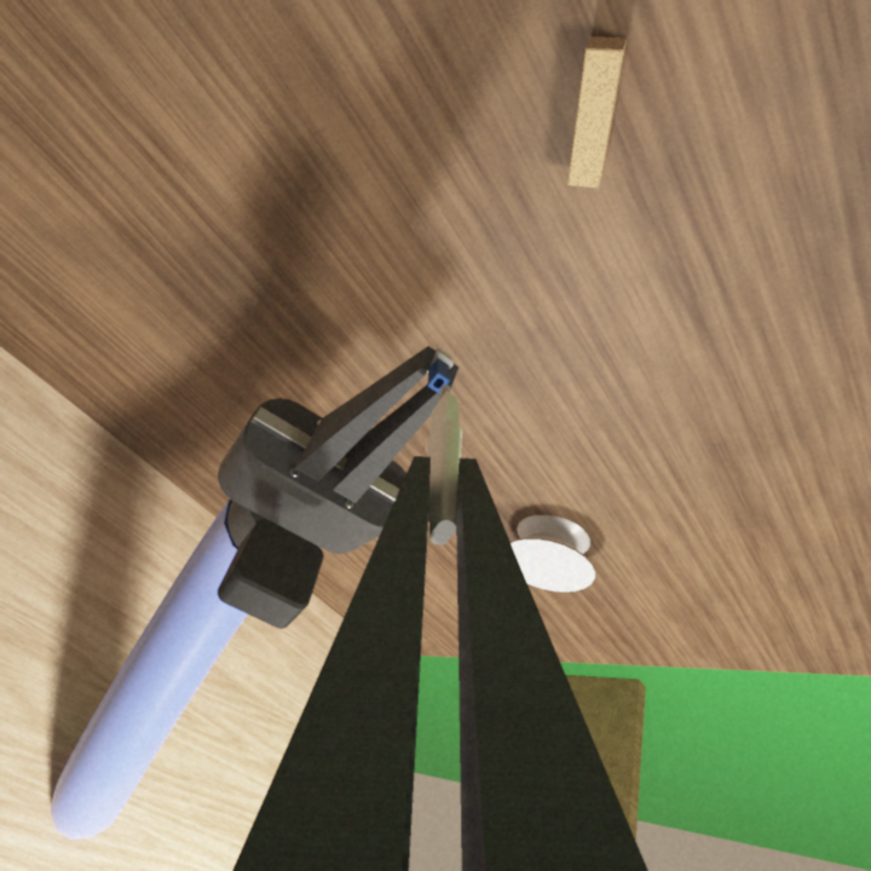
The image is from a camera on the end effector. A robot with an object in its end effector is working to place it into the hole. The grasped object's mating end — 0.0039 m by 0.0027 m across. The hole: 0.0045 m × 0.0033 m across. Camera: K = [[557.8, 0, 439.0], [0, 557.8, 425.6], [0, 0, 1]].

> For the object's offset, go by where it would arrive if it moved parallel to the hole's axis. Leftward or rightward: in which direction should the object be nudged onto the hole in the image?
Leftward
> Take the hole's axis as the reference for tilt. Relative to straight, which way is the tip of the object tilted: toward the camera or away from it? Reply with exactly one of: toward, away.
away
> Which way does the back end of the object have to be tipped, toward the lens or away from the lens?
Away from the lens
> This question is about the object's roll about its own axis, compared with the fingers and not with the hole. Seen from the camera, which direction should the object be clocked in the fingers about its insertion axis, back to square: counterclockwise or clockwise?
counterclockwise
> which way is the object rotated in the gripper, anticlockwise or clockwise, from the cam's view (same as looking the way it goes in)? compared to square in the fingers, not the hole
clockwise
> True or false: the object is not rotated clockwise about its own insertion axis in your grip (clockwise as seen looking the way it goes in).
False
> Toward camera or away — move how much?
10.4 mm away from the camera.
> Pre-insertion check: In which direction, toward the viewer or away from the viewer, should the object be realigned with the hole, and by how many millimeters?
Away from the viewer, 10.4 mm
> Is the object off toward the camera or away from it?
toward
